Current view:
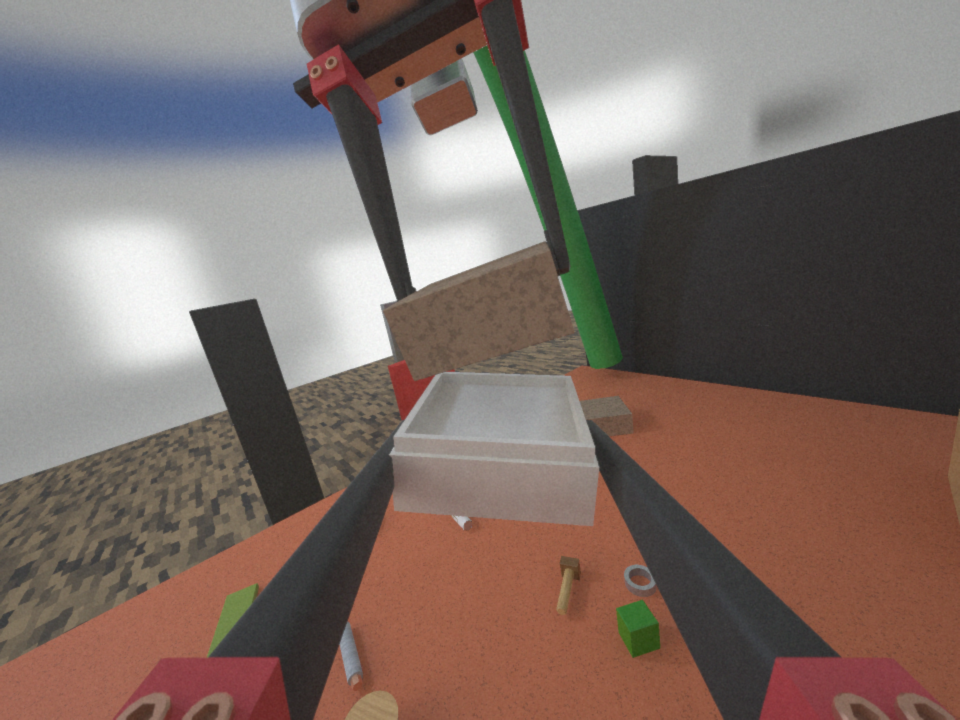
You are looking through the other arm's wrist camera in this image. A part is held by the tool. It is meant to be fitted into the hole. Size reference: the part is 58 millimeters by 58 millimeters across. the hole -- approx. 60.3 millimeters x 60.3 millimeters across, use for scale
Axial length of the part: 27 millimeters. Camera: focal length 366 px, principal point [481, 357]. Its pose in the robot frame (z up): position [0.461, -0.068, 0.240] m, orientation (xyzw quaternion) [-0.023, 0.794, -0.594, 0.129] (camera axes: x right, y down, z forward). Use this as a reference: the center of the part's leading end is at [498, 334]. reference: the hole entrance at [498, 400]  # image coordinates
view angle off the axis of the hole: 66°
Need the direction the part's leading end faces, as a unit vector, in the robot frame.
[-0.16, -0.06, -0.98]
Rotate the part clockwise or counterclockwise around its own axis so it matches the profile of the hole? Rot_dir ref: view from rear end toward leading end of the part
counterclockwise
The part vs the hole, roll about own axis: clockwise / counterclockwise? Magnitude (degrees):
2° clockwise
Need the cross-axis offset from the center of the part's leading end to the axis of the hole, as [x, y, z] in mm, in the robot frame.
[-1.4, 8.5, -0.2]
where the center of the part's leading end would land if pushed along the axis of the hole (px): [498, 392]
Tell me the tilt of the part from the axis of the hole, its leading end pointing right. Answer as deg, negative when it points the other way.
20
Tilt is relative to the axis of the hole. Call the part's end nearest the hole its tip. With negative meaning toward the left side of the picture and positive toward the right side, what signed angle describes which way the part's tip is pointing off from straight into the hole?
+20°
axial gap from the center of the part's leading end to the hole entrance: 25.8 mm
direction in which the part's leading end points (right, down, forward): [0.35, 0.90, 0.28]
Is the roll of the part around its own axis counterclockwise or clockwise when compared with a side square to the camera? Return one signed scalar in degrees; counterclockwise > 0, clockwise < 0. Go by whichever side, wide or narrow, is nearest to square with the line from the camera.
-11
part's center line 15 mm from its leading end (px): [486, 300]
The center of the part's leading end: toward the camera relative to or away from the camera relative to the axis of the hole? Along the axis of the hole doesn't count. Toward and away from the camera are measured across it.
away
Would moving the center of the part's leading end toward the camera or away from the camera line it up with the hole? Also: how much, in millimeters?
8.6 mm toward
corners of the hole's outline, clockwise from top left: [442, 373], [565, 377], [584, 442], [404, 433]
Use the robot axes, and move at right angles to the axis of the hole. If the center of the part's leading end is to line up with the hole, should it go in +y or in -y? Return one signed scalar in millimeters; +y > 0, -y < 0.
8.5
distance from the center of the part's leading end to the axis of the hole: 8.6 mm
